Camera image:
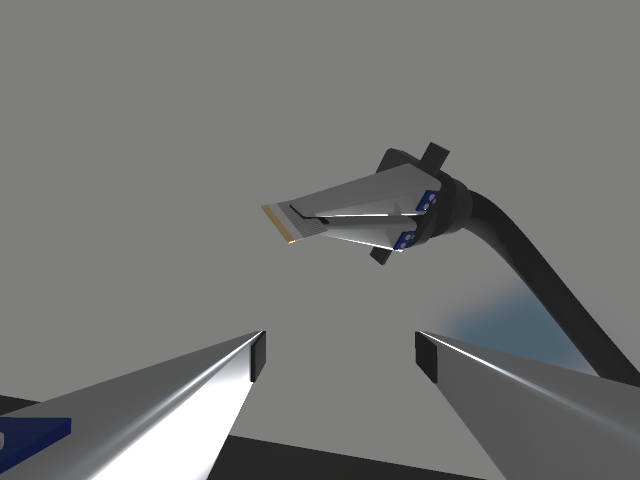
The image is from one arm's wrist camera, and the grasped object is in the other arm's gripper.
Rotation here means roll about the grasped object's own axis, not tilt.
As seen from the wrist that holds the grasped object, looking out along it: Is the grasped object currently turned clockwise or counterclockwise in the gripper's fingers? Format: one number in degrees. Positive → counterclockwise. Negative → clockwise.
+10.6

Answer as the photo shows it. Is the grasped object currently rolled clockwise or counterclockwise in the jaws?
clockwise

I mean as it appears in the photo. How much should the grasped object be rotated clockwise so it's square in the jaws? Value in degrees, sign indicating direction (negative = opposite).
-10.6

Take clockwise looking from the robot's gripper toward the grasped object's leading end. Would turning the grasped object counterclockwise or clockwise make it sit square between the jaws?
clockwise
